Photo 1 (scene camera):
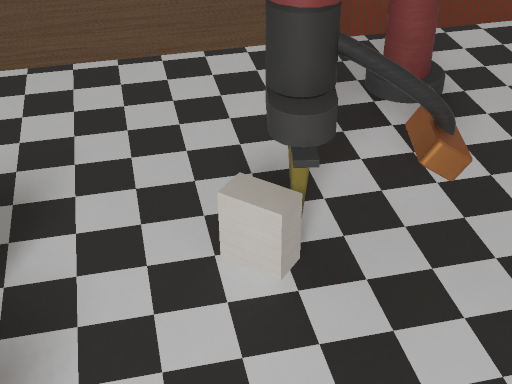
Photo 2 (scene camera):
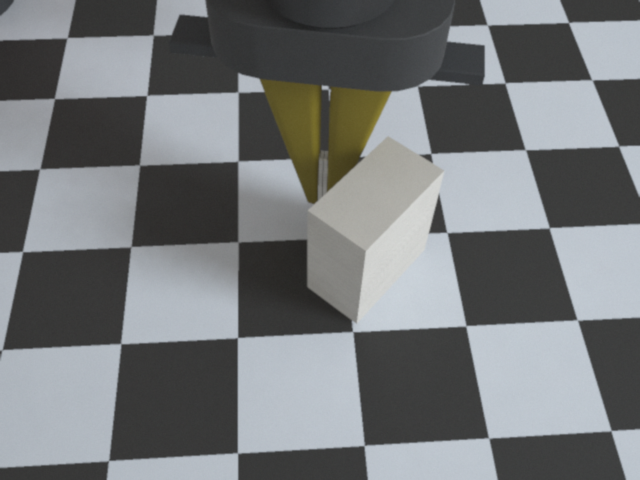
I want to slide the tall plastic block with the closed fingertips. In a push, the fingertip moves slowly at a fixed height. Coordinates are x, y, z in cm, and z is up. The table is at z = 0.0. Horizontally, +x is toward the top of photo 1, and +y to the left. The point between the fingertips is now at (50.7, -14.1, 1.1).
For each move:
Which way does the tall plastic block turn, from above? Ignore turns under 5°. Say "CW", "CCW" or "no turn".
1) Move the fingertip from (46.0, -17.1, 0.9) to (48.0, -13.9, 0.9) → CCW
